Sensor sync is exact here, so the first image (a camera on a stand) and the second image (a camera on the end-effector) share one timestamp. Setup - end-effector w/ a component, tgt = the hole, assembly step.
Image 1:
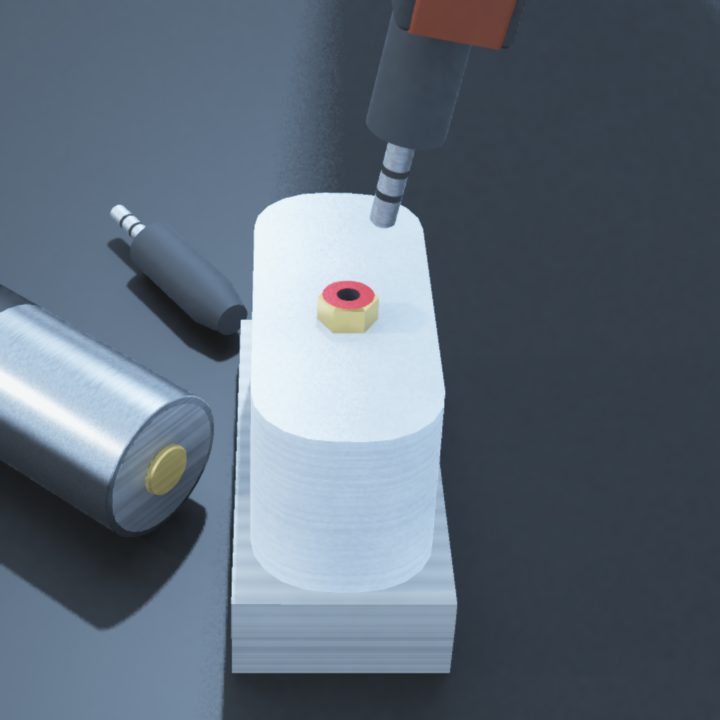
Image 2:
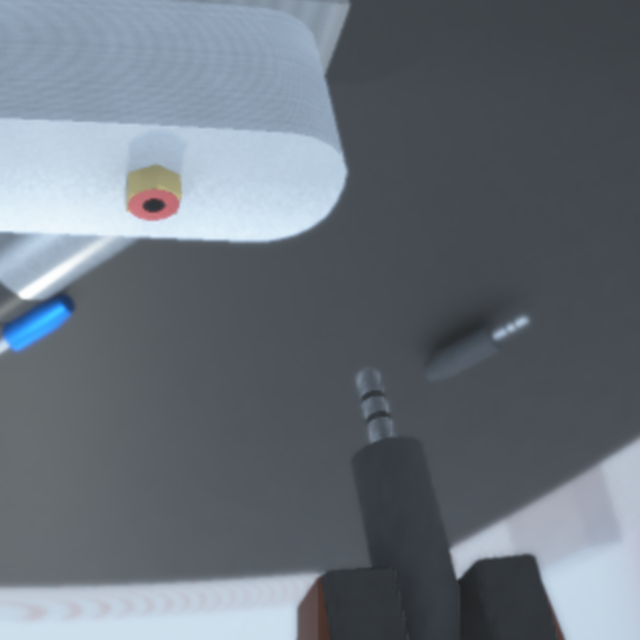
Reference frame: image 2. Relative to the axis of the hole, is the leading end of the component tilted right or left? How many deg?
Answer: Left, 3°

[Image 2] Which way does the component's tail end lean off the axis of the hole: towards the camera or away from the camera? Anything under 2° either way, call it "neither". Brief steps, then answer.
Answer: If it were straight, the component would be seen about 65° from end-on
It's seen about 56° from end-on
Its tail end leans 65 - 56 = 9° towards the camera, so its leading end points away from the camera
Final answer: Towards
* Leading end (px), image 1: (381, 223)
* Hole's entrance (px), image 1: (348, 294)
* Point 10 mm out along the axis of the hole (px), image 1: (350, 239)
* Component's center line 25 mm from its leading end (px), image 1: (426, 50)
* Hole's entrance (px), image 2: (153, 205)
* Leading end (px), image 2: (366, 373)
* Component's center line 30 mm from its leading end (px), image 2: (411, 564)
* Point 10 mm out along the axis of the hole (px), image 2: (157, 258)
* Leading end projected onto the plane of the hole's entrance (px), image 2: (335, 205)
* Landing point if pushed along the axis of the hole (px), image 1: (371, 407)

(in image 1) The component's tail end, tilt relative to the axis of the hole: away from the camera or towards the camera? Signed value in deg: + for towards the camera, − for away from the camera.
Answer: 0
